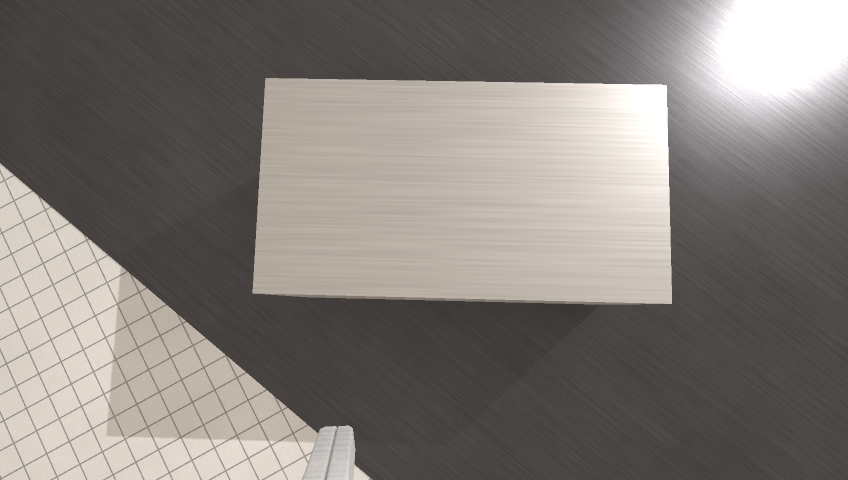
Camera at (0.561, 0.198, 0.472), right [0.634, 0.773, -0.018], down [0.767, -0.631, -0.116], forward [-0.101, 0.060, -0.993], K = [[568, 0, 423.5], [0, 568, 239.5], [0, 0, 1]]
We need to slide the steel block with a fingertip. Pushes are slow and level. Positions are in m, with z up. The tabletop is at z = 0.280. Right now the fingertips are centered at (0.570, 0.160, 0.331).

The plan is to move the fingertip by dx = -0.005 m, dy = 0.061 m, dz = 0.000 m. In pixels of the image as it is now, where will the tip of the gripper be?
(519, 260)

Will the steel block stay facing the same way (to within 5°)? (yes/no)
no

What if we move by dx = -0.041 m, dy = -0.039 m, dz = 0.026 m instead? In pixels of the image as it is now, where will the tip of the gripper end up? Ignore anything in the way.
(37, 429)

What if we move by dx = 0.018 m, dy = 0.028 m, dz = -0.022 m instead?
(468, 403)

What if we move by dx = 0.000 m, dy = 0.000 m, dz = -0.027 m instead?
(353, 415)

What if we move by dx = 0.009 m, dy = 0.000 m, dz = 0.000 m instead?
(360, 464)

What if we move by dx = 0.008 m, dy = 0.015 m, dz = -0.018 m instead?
(409, 408)
